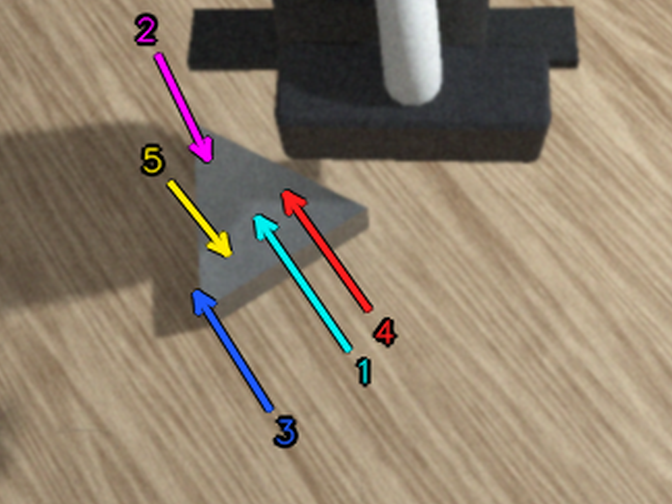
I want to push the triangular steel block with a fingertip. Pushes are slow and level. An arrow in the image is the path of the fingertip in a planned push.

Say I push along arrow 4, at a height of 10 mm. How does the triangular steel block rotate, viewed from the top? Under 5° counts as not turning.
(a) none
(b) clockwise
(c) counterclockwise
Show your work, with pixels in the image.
The push goes from [368, 308] to [286, 194].
In the image, it goes mostly up.
The center of mass is at [257, 220].
The push's line passes right of the center of mass.
Pushing up, right of the center of mass, turns it counterclockwise.
Answer: c
